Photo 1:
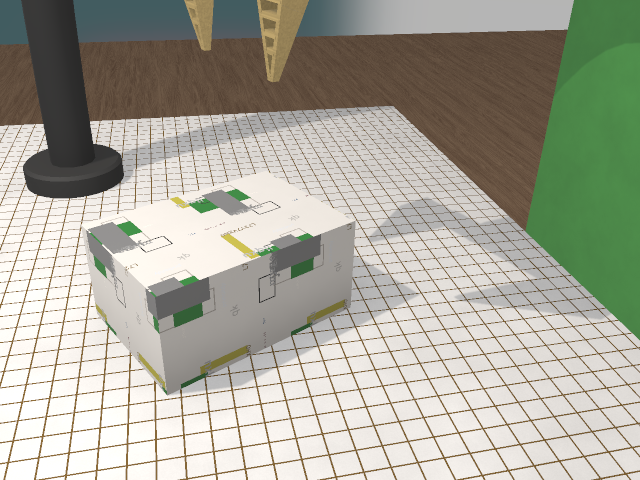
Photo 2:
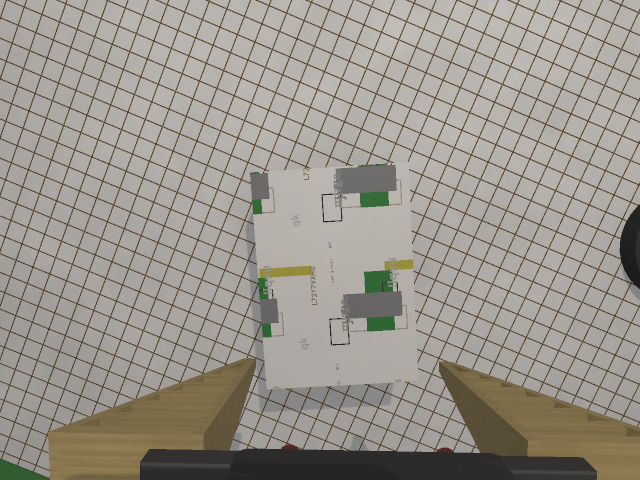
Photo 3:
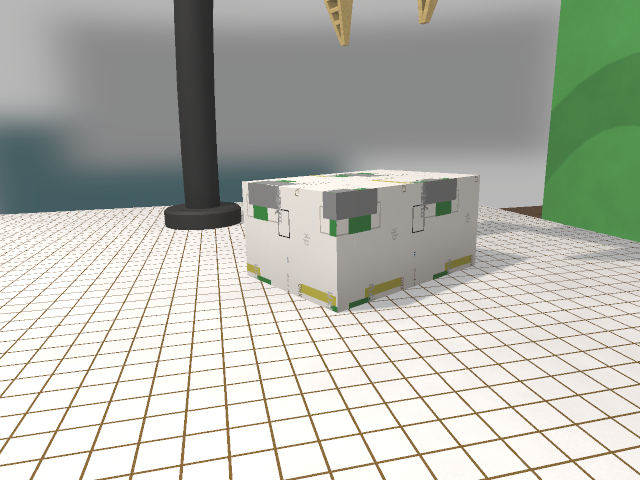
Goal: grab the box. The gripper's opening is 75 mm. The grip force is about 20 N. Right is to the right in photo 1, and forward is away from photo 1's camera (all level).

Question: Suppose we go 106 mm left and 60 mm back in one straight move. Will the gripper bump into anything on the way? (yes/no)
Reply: no
